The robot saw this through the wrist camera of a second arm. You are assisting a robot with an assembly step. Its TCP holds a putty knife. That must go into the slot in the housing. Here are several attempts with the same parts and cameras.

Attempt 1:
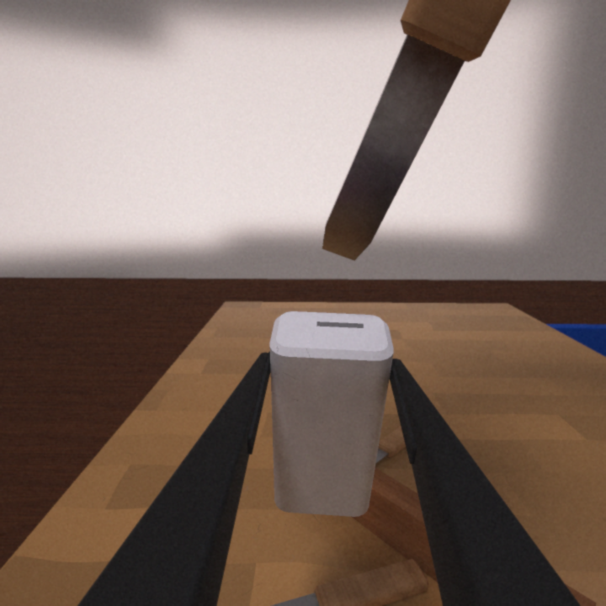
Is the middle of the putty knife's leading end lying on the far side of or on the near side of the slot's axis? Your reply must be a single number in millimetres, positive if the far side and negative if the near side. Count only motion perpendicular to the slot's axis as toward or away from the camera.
4

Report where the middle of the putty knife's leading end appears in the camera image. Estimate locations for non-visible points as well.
[338, 254]

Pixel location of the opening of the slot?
[340, 324]

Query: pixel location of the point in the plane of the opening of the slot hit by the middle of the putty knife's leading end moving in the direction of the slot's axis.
[334, 318]

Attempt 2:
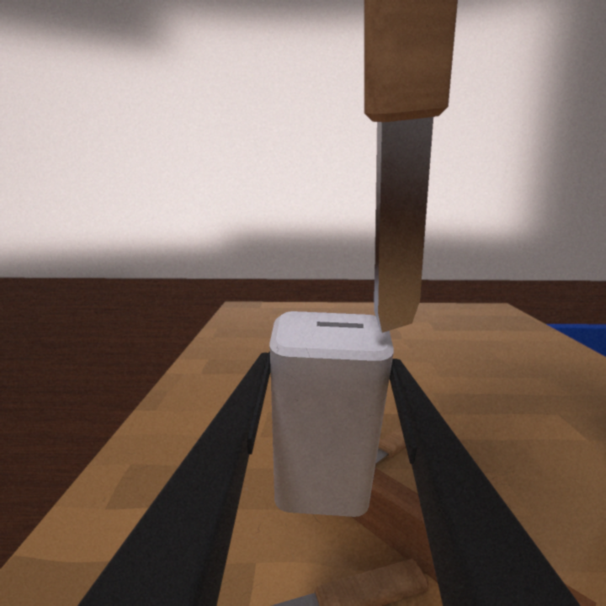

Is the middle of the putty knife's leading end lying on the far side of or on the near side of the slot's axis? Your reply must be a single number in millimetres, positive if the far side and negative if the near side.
-7

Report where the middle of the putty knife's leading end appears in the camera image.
[396, 327]

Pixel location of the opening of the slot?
[340, 324]

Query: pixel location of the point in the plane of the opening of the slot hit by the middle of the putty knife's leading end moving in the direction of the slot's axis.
[393, 343]

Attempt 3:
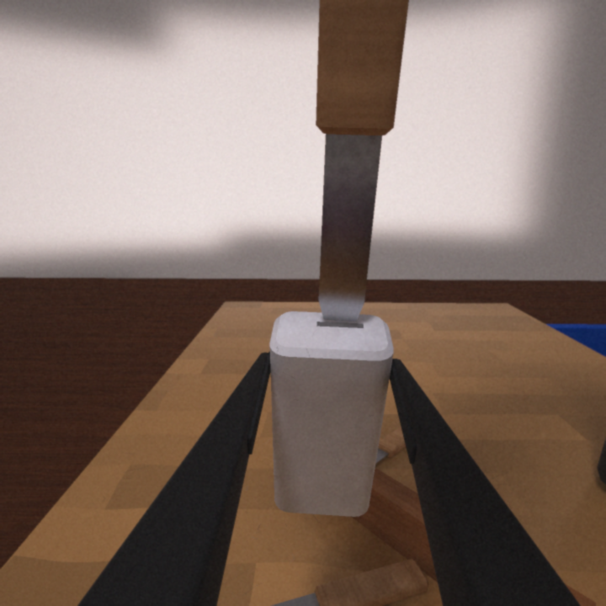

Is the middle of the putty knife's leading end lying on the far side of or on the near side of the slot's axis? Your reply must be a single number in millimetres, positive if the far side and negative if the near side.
2

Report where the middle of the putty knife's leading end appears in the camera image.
[339, 319]

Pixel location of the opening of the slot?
[340, 324]

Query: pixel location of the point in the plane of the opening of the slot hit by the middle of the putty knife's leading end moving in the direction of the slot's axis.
[339, 322]

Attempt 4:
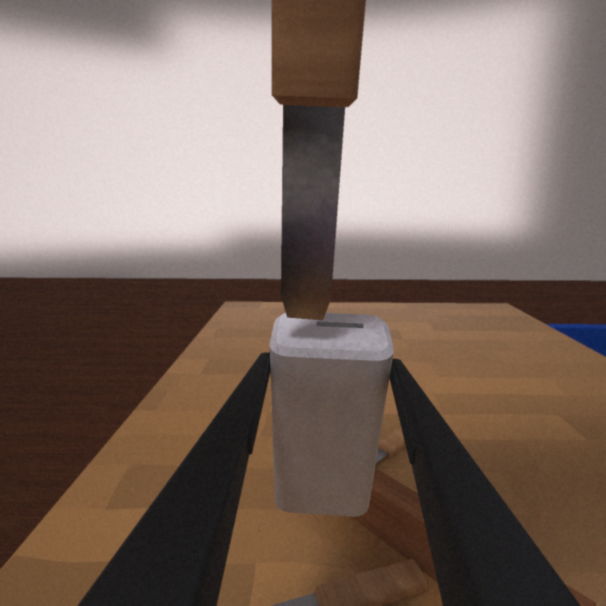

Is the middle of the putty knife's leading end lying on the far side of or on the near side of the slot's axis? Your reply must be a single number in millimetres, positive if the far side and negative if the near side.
-10

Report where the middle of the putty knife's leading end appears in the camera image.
[305, 318]

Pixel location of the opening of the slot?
[340, 324]

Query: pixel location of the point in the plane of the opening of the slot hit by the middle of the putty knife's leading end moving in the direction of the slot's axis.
[304, 339]

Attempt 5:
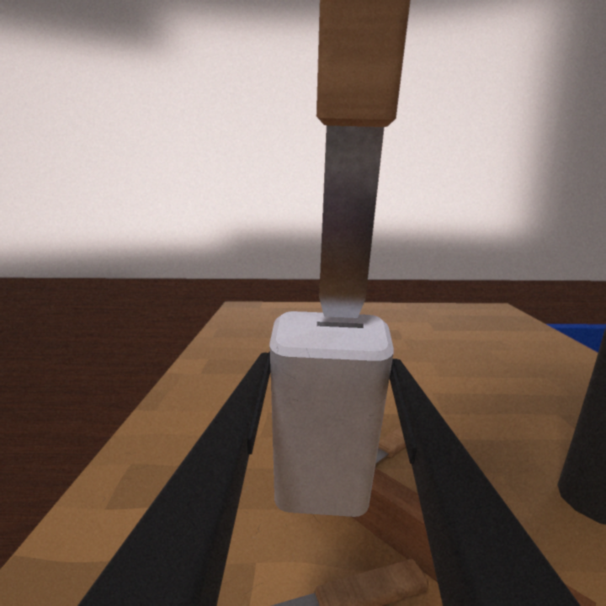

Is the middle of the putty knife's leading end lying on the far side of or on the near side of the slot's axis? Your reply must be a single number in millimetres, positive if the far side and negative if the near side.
0

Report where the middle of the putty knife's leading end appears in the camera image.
[340, 316]

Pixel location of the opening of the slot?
[340, 324]

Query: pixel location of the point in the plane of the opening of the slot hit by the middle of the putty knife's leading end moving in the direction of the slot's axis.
[340, 324]
